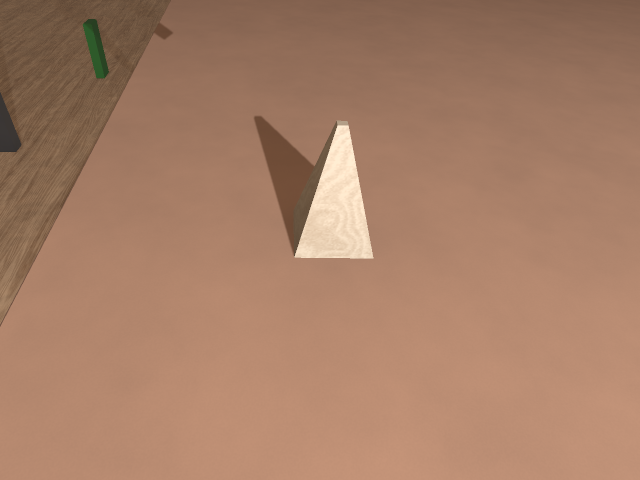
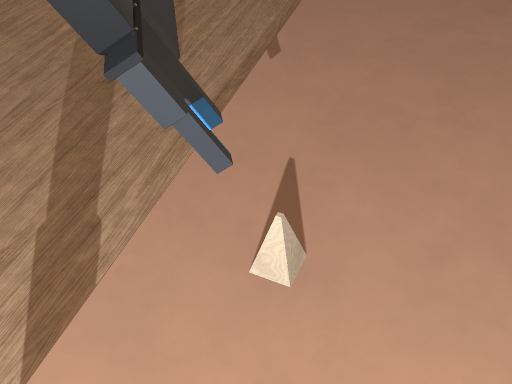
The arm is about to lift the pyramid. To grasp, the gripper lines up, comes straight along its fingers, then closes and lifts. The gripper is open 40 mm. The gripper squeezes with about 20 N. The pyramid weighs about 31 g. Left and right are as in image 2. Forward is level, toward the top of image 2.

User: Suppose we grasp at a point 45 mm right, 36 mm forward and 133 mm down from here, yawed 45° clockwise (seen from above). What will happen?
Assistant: It's held firmly, and lifts cleanly.
